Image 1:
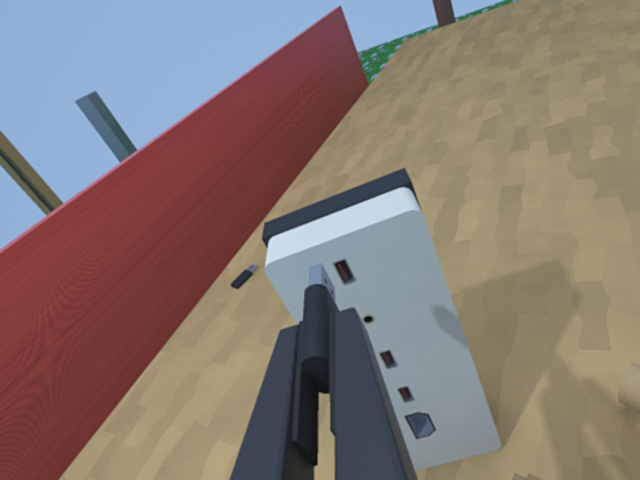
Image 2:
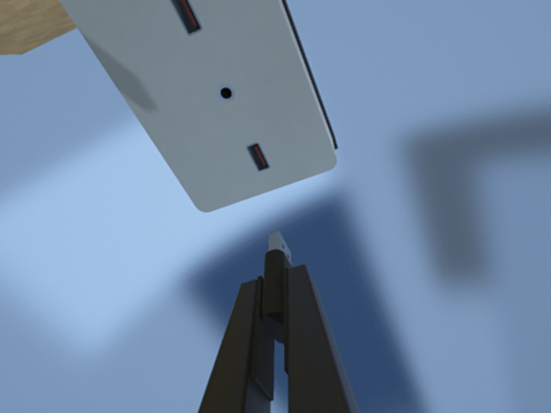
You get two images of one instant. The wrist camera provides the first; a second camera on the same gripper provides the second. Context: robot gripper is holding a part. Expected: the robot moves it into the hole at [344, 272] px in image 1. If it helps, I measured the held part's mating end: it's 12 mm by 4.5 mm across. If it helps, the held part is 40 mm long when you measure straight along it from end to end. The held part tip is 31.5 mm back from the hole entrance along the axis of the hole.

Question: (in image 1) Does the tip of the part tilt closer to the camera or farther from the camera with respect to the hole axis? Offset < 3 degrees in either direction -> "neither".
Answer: neither
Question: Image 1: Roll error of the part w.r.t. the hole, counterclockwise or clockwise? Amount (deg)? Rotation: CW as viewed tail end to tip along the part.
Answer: 0 degrees
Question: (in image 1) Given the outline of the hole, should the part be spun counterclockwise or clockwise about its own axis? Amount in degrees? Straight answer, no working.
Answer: 0 degrees
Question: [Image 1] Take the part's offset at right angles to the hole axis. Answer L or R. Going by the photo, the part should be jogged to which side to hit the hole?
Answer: R
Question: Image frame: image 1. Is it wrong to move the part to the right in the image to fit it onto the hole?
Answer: No
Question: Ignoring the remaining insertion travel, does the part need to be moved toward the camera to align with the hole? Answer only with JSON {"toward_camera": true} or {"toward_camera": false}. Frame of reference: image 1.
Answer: {"toward_camera": false}
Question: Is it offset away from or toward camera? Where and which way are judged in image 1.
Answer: Toward
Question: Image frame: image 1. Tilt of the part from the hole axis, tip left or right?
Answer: Right
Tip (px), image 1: [322, 277]
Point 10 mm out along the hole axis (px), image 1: [346, 287]
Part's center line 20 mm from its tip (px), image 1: [322, 319]
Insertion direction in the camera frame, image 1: [-0.03, -0.53, 0.85]
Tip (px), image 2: [280, 243]
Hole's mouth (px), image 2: [258, 157]
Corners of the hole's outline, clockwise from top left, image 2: [246, 147], [257, 143], [269, 167], [259, 171]
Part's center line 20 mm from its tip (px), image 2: [280, 280]
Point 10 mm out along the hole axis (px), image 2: [256, 168]
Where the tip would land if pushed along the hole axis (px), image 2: [281, 199]
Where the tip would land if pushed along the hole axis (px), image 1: [320, 229]
